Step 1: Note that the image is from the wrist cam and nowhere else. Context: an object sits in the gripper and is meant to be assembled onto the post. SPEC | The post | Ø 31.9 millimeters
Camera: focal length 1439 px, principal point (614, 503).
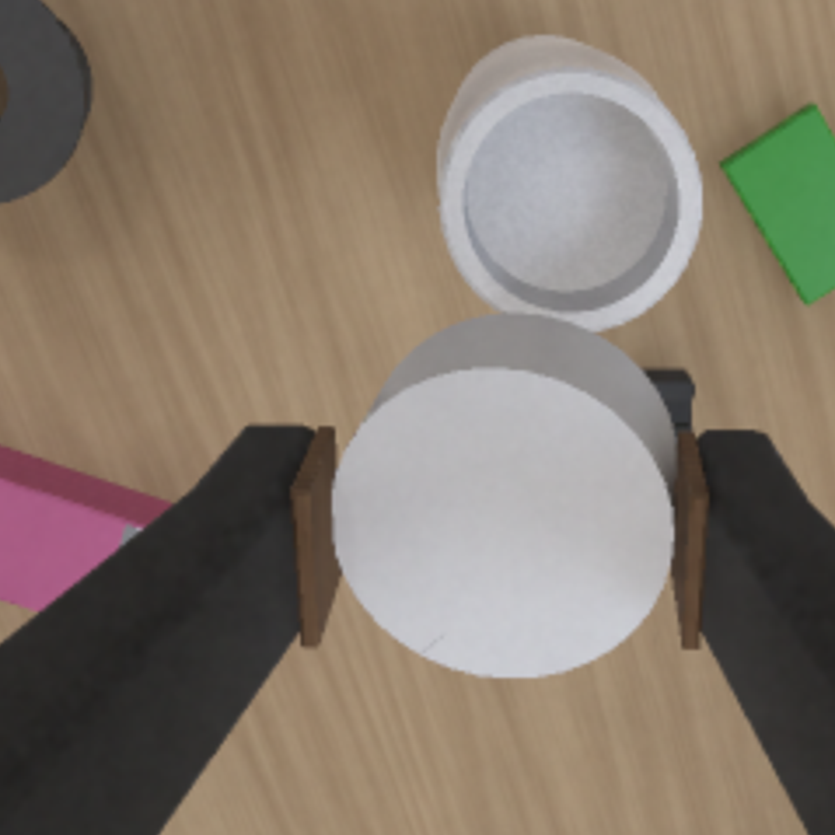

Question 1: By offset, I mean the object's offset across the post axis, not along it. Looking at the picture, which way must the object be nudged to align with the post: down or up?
Up
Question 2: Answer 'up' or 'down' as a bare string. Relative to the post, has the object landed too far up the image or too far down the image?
down
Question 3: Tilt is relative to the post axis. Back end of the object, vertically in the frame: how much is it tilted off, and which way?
6°, down
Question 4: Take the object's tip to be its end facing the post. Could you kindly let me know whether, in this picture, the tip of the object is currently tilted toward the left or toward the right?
The tip is tilted toward the right.
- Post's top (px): (572, 205)
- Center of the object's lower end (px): (522, 461)
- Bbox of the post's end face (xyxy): [444, 73, 697, 330]
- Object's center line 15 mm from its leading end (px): (506, 514)
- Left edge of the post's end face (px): (444, 206)
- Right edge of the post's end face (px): (697, 204)
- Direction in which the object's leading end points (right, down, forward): [0.07, -0.43, 0.90]
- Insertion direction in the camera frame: [-0.08, -0.32, 0.94]
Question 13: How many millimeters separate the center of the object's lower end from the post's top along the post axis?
Hard to tell when looking along the axis: probably 0 to 15 mm. A look from the side would settle it.
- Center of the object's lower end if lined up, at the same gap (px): (573, 210)
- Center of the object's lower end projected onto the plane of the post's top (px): (521, 451)
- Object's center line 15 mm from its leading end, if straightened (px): (524, 500)
